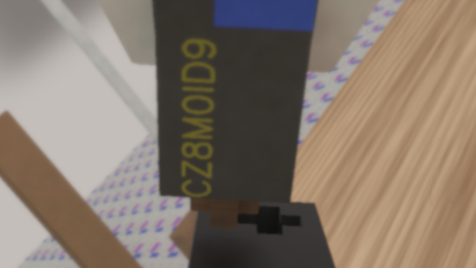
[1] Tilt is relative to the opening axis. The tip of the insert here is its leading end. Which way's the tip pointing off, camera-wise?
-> Away from the camera.
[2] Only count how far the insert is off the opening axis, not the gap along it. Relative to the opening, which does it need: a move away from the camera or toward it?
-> away
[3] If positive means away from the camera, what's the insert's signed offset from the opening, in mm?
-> -5 mm
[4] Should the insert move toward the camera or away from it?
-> away
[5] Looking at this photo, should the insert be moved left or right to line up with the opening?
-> It should be moved right.
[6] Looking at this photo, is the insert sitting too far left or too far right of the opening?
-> It's sitting too far left.
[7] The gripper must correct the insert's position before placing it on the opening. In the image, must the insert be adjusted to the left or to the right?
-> To the right
